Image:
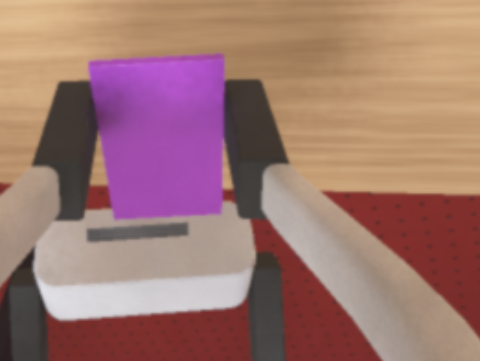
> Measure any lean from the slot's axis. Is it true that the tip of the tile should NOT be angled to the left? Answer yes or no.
no
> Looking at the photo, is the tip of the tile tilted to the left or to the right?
To the right.
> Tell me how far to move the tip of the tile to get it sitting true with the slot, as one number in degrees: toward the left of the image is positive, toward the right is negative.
2.4°
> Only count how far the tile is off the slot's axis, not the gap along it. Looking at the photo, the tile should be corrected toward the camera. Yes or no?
No
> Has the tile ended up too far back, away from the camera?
No
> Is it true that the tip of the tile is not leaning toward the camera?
No
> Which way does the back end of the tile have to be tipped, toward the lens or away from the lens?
Toward the lens
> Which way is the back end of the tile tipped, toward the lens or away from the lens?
Away from the lens
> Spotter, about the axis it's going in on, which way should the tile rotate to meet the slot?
Counterclockwise
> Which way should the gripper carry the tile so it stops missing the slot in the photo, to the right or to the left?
It should carry it to the left.
